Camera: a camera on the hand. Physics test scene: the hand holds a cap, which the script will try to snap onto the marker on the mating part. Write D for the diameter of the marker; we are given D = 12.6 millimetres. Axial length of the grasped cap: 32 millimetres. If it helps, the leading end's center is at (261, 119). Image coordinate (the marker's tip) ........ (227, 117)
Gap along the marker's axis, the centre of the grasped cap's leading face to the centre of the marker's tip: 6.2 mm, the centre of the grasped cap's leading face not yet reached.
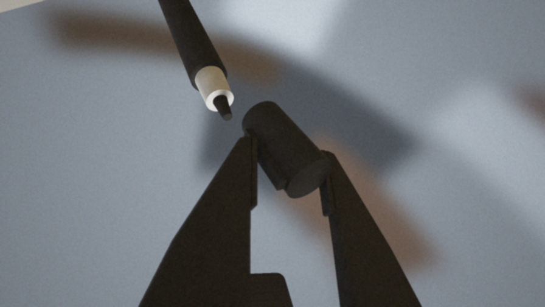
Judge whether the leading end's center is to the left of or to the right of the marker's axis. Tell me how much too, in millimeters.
right, 11 mm
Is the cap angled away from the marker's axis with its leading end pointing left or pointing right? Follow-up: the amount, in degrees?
left, 7°
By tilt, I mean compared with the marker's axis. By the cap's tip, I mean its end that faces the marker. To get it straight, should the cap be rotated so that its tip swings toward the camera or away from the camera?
Toward the camera
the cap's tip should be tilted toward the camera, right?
yes
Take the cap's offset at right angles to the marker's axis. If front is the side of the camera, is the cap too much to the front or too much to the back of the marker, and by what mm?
Too much to the back, 3 mm.
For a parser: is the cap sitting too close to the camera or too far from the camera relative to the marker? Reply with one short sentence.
It is too far from the camera.
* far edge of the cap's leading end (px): (267, 132)
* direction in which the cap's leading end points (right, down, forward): [-0.49, -0.64, 0.59]
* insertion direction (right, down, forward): [-0.41, -0.76, 0.50]
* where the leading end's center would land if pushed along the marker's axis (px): (255, 108)
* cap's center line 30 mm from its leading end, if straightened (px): (297, 185)
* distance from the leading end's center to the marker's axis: 11 mm
